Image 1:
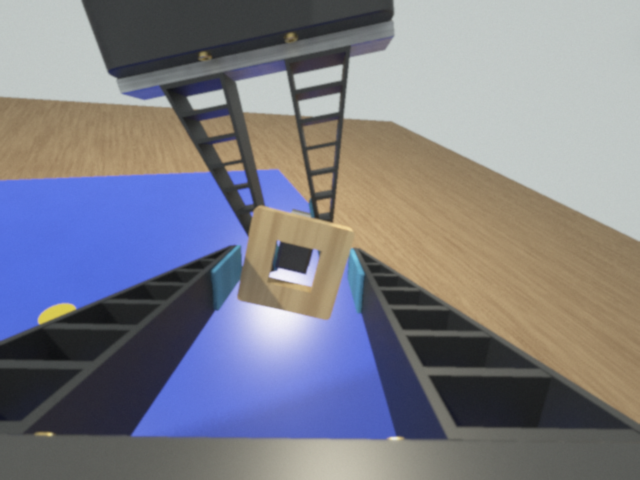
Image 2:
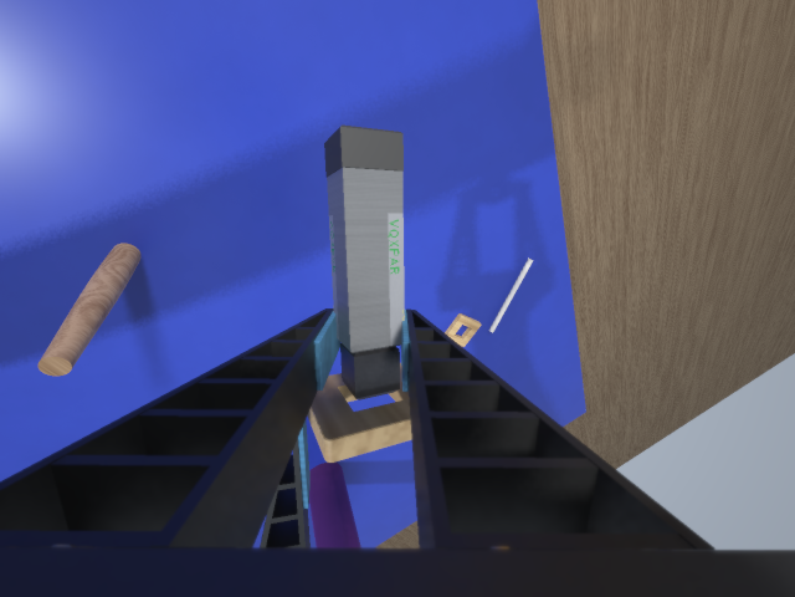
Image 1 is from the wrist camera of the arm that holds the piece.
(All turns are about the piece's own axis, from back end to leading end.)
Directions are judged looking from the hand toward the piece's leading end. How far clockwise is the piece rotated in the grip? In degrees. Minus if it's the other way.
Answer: 13
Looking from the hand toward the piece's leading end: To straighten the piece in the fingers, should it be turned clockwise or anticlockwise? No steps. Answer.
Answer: Anticlockwise
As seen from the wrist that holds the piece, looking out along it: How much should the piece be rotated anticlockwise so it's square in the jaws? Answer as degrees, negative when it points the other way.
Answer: 13
